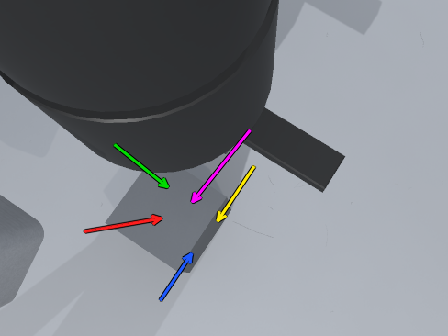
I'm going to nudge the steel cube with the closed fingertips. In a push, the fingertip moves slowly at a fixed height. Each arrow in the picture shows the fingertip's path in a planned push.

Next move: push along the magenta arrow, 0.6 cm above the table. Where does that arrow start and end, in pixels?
From (249, 131) to (192, 201)

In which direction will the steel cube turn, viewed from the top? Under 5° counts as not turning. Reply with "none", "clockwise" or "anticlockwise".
none
